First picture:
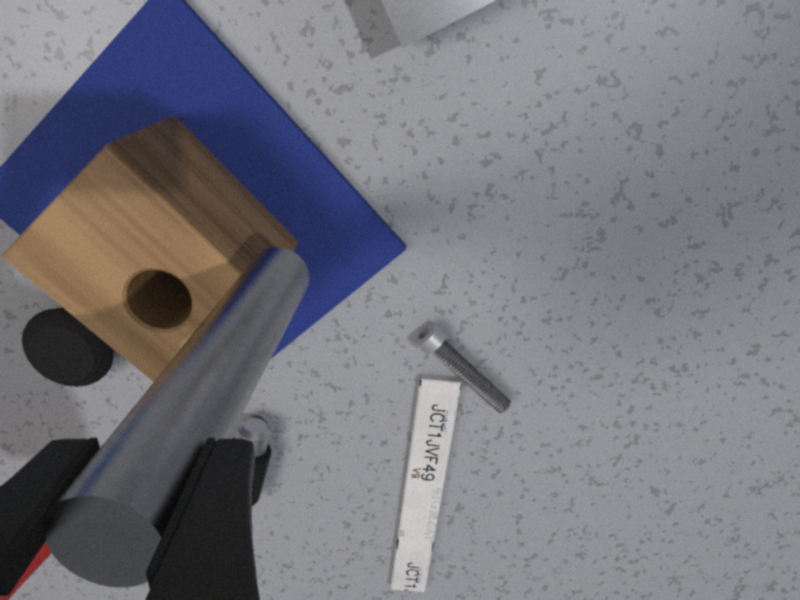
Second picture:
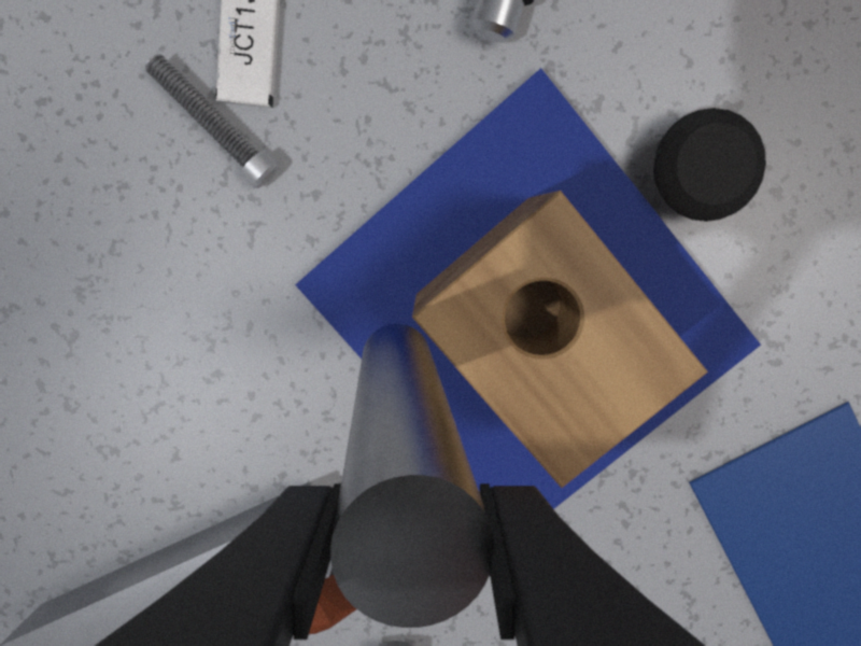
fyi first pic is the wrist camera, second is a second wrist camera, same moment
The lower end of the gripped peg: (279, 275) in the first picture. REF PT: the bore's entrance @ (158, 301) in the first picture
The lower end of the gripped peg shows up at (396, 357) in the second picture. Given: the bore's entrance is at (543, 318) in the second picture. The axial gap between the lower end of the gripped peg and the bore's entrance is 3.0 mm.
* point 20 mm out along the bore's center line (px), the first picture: (132, 331)
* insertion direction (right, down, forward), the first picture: [0.00, -0.42, 0.91]
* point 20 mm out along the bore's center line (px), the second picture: (557, 331)
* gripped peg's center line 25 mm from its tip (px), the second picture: (398, 380)
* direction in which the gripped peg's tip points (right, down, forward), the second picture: [-0.07, -0.16, 0.99]
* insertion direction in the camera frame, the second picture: [0.00, -0.15, 0.99]
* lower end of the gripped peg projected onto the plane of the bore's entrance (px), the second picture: (397, 354)
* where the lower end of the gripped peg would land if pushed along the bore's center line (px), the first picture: (281, 271)

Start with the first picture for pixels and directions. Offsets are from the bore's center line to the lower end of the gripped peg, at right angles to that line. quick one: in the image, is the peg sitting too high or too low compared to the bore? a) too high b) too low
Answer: a

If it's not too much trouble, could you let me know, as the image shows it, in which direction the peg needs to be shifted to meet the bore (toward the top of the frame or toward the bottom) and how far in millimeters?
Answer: Toward the bottom of the frame, 9.9 mm

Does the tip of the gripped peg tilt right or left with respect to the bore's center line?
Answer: right

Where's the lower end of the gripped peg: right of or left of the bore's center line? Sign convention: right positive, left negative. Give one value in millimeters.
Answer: 39.2

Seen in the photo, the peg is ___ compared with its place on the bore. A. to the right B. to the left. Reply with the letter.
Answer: A

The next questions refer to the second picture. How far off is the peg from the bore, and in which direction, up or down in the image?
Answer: 9.9 mm down

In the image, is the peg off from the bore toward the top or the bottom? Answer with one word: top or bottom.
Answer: bottom

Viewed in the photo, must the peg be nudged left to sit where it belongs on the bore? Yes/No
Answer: No
